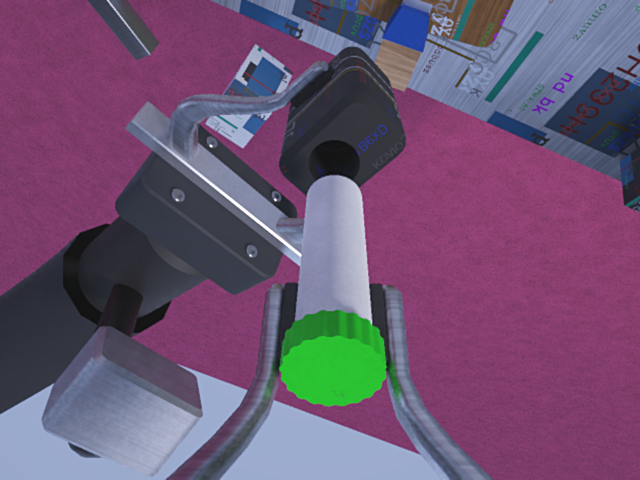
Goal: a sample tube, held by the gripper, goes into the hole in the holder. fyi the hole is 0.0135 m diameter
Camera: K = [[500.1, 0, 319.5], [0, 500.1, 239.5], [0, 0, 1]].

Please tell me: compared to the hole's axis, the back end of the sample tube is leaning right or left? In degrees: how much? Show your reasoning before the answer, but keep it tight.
Leading end at [334, 197]
50 mm back along its center line: [332, 367]
If it were straight, that would be at [334, 367]
The difference has a component of 2.0 px left
At about 6.64 px/mm, that's 2.0 / 6.64 = 0.3 mm
Its back end leans asin(0.3 / 50) = 0° that way
=> 0 degrees
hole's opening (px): [334, 164]
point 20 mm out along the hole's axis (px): [334, 204]
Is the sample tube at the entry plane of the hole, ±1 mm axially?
no
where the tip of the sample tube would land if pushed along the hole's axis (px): [334, 163]
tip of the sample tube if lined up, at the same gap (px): [334, 197]
